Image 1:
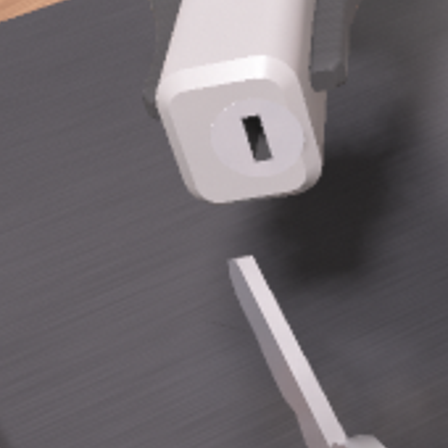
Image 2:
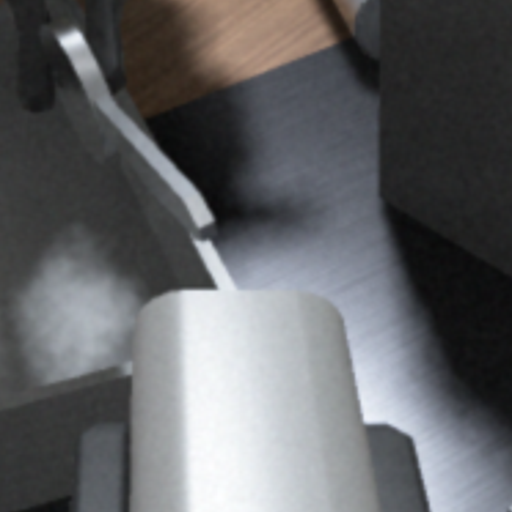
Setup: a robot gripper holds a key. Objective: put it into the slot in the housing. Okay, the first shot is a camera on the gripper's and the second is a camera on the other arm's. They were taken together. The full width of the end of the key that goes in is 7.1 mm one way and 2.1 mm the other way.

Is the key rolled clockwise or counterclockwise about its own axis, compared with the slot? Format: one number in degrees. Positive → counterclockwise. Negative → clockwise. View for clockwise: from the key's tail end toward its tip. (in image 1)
-14
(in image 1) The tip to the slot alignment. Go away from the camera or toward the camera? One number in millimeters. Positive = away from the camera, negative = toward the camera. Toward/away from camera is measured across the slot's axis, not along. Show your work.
Image 1: tip at (236, 264), slot at (257, 138)
Image 2: tip at (208, 231), slot at (207, 367)
Let g be the gap along the axis, d the offset away from image 1's camera, and s the offset to the right in image 1
s ≈ -0.3 mm
In image 1 it looks 15.9 mm out along the axis: 0.56 g + 0.83 d = 15.9
In image 2 it looks 15.5 mm out along the axis: 0.69 g - 0.69 d - 0.22 s = 15.5
Solving: g = 24.8 mm, d = 2.4 mm
Answer: -2.4
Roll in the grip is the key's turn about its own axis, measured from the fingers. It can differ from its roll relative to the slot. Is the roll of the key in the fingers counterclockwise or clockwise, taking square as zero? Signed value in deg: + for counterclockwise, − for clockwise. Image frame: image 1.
-1
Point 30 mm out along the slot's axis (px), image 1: (237, 277)
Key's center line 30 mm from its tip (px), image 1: (324, 440)
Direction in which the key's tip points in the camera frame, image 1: [-0.34, -0.56, 0.76]
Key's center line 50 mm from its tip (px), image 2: (70, 78)
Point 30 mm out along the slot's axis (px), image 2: (197, 191)
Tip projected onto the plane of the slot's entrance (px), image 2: (219, 382)
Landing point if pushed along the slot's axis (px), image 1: (252, 152)
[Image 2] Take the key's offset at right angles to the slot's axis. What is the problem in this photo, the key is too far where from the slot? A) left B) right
B
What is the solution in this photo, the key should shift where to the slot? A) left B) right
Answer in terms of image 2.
A
